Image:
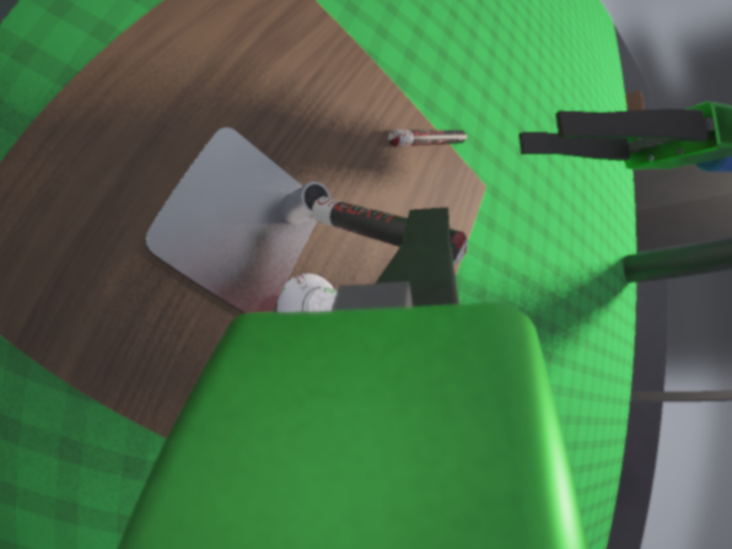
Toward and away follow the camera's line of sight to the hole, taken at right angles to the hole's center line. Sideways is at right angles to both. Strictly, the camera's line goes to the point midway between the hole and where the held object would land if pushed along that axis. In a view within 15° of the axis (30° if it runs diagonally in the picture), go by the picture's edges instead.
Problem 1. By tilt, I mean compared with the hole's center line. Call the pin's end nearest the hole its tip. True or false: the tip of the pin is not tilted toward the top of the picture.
False

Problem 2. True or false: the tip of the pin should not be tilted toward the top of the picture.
True

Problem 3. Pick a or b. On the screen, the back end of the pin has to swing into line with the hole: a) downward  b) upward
b

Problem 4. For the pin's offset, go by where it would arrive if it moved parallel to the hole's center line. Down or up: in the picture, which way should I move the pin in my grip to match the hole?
up

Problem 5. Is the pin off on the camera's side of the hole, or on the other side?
the camera's side

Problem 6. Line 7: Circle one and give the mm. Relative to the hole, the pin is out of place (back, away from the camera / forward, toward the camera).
Forward, toward the camera, 7.8 mm

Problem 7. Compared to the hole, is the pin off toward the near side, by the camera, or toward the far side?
Toward the near side, 7.8 mm.
